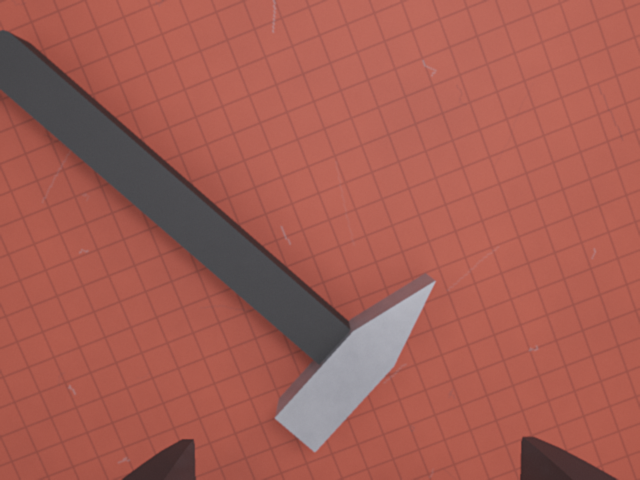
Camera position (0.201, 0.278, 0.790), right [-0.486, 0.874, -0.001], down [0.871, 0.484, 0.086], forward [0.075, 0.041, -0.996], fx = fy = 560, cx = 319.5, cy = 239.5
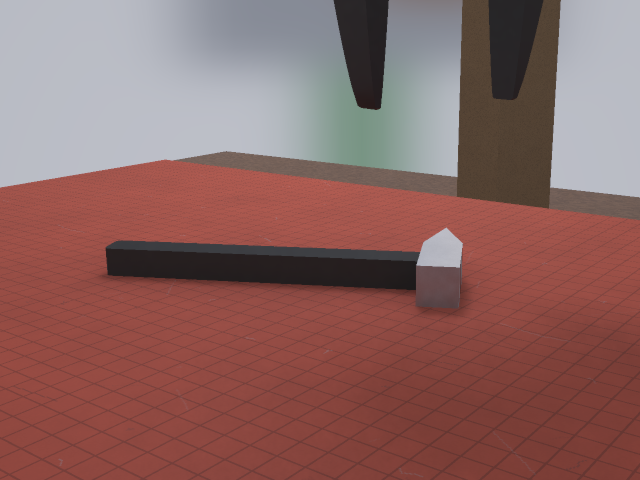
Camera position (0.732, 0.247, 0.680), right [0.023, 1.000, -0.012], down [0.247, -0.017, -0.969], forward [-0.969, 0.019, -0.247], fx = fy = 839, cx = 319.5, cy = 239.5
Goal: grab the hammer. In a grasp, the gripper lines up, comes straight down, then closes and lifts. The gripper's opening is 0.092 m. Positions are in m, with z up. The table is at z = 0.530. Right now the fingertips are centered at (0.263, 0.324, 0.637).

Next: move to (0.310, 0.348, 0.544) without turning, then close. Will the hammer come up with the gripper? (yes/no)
no

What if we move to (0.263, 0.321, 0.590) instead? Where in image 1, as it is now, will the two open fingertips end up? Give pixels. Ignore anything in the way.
(216, 399) and (467, 397)

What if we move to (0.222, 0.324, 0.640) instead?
(263, 345) and (601, 342)

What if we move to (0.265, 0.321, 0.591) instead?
(213, 405) and (465, 403)
